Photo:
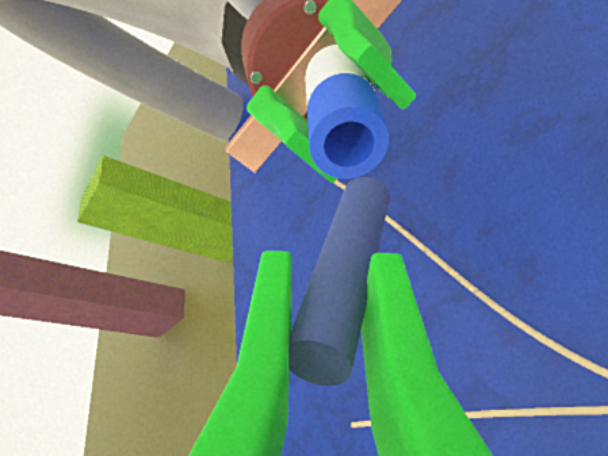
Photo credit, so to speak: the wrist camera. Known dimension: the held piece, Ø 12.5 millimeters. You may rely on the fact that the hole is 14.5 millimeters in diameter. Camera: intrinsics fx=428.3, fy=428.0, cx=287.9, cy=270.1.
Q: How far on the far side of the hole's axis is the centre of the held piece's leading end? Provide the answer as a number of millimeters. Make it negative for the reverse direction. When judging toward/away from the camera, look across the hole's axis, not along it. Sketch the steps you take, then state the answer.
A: Leading end at (366, 197), hole at (348, 145)
Gap along the axis ≈ 17.3 mm
Pushed straight in, it lands at (358, 163)
Its miss has a component of 20.2 px away from the camera
Scale that way ≈ 2.99 px/mm
Offset = 20.2 / 2.99 = 6.8 mm
Final answer: 6.8
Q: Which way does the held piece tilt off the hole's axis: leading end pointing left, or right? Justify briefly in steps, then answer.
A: Leading end at (366, 197)
50 mm back along its center line: (324, 336)
If it were straight, that would be at (398, 355)
The difference has a component of 67.7 px left
At about 5.38 px/mm, that's 67.7 / 5.38 = 12.6 mm
Its back end leans asin(12.6 / 50) = 15° that way, so its leading end points right
Final answer: Right
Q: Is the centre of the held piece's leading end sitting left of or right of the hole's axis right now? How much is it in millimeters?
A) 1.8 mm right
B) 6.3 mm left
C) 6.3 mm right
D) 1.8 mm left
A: A
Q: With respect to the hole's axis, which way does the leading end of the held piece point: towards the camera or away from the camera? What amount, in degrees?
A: 8° away
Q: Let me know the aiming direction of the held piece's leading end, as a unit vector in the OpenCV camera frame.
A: [0.28, -0.64, 0.71]
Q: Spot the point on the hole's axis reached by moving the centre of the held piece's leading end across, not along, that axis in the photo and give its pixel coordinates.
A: (355, 178)
